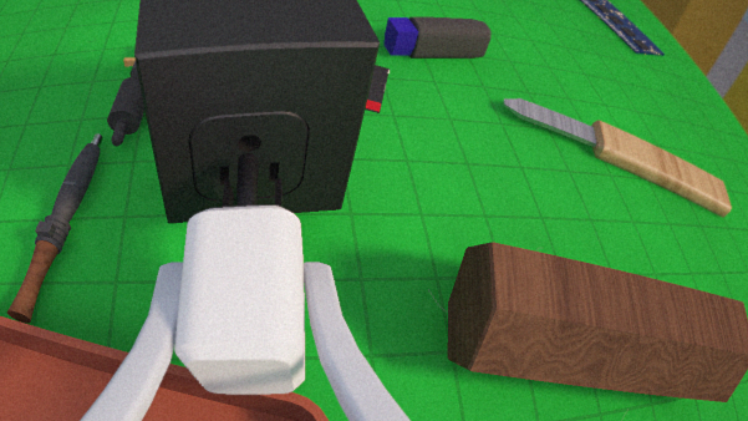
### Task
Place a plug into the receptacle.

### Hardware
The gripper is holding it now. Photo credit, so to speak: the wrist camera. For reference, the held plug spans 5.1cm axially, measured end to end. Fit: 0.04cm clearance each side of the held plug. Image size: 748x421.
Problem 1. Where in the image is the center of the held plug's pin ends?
(251, 174)

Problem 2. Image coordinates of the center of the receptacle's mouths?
(249, 160)

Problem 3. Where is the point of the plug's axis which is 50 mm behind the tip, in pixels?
(244, 373)

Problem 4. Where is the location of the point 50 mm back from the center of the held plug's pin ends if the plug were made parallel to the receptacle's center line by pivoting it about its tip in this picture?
(279, 368)

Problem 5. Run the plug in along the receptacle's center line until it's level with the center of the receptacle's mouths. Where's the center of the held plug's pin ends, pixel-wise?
(249, 163)

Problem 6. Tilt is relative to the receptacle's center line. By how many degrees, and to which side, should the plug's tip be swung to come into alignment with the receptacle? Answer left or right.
8 degrees, left

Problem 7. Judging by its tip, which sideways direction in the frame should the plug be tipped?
Left

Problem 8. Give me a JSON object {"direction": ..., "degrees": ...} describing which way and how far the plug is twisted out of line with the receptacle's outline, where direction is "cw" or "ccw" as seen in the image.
{"direction": "ccw", "degrees": 8}

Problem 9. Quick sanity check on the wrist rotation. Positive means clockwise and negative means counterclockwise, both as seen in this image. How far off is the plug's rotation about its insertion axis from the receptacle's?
-8°

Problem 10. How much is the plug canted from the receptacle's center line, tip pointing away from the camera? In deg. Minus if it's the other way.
-2

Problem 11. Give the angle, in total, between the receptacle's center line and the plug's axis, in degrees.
8°
